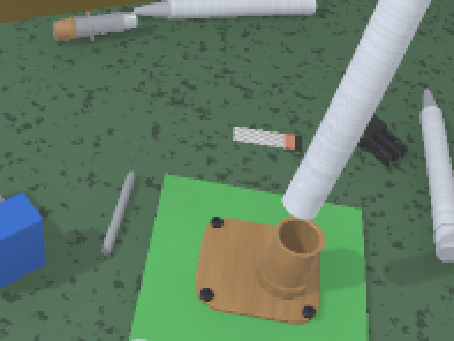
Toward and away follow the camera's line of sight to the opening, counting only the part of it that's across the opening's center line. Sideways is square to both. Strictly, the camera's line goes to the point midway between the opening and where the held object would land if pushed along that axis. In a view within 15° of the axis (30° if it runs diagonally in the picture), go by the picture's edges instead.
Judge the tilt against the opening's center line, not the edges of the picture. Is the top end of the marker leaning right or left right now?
Right

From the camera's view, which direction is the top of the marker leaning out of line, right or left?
Right

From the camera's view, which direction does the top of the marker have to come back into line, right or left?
Left

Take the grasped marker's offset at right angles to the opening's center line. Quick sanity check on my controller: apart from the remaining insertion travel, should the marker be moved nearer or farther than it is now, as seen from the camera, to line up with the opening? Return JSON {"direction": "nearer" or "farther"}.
{"direction": "farther"}

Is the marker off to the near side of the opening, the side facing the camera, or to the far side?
near

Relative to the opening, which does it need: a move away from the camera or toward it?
away

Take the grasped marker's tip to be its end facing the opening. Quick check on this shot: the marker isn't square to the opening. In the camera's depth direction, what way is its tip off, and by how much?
Toward the camera, 7°

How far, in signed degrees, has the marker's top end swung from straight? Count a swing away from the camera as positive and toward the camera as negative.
+7°

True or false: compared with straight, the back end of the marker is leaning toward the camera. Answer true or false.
false

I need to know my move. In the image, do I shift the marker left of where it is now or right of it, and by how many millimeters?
Right of it, 4.4 mm

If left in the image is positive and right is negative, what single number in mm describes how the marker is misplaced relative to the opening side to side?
+4.4 mm
